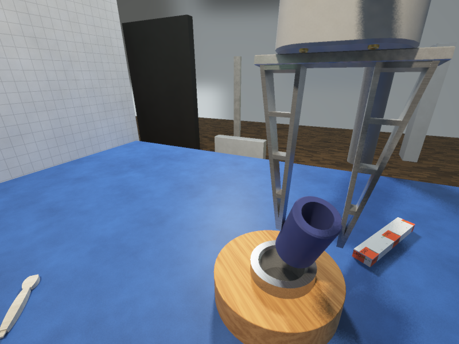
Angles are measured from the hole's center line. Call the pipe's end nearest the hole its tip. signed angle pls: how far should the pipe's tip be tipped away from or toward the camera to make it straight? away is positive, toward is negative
-21°
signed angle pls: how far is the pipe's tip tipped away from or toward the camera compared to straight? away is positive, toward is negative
+21°
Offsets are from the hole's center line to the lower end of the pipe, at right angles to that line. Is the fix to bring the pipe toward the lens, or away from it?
Toward the lens, 5.4 mm.
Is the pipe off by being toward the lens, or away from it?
Away from the lens, 5.4 mm.
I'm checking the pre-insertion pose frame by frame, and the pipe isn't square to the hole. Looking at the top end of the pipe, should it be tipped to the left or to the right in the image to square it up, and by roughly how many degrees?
To the left, about 13°
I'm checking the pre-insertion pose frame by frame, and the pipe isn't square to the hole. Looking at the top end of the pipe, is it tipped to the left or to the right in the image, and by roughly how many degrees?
To the right, about 13°
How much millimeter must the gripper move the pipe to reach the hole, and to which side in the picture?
9.3 mm to the left
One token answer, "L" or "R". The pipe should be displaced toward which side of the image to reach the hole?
L
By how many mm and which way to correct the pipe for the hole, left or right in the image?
9.3 mm left
